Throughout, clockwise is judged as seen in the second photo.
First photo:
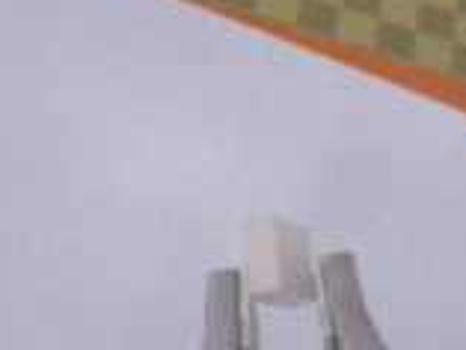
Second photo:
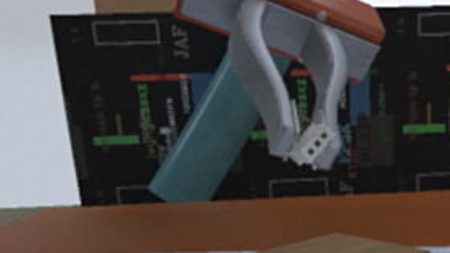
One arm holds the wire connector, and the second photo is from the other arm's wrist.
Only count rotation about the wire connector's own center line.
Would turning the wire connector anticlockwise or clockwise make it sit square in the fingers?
anticlockwise
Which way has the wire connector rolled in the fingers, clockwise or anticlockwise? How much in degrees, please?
27° clockwise
